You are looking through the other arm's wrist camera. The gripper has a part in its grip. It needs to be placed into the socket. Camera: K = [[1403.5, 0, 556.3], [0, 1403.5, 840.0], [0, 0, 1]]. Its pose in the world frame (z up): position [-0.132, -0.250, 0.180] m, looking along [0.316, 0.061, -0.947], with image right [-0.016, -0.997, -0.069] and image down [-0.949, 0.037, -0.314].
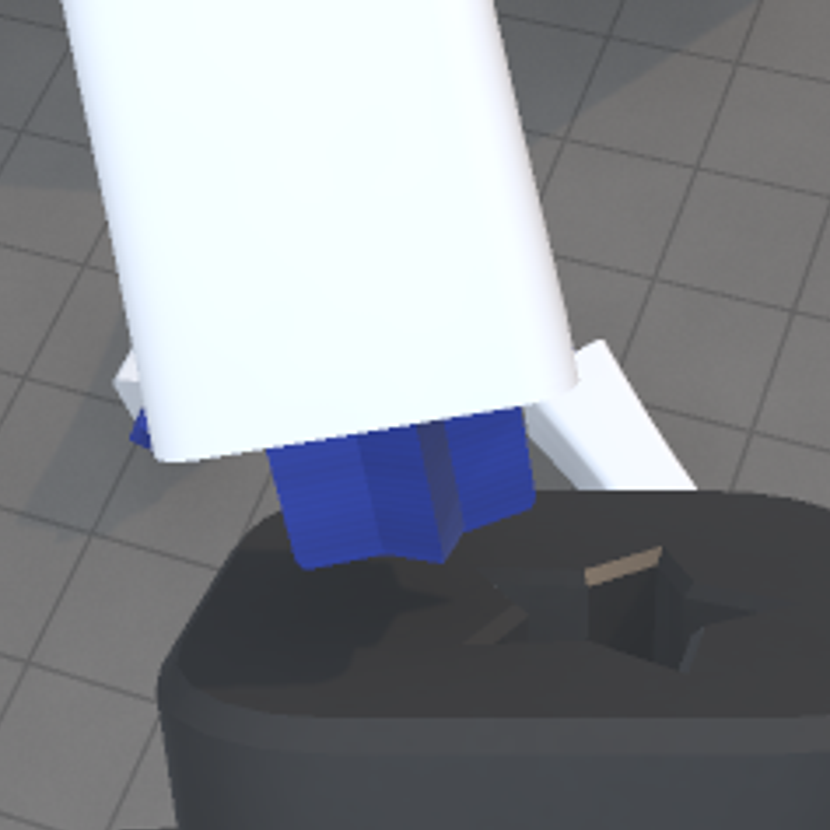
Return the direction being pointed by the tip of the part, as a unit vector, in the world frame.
[-0.63, -0.09, -0.77]
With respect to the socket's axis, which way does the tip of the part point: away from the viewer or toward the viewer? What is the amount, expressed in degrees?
1° away
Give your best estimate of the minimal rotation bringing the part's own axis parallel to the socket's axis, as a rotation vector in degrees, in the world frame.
[7, 2, -6]
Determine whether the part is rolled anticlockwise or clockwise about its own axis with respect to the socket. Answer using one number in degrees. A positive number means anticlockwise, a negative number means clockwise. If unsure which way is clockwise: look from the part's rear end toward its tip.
2
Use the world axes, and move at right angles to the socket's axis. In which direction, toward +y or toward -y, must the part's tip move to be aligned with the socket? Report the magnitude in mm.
7.8 mm -y
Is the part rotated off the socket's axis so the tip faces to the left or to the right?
Right
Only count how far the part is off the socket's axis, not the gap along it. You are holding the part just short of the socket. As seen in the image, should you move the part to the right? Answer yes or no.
Yes
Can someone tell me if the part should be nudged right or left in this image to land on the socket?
It should be nudged right.
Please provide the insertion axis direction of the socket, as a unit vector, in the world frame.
[-0.66, 0.06, -0.75]
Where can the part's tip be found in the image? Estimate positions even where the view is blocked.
(410, 528)
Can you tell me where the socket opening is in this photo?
(616, 603)
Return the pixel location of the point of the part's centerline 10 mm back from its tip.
(348, 247)
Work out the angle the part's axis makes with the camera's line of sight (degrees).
72
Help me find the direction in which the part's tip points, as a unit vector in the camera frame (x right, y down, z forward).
[0.15, 0.84, 0.52]
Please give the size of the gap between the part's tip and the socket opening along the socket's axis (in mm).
2.7
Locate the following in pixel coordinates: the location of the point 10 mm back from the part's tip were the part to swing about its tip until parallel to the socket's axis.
(394, 242)
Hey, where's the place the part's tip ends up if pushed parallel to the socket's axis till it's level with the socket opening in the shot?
(413, 597)
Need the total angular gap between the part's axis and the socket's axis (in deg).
9
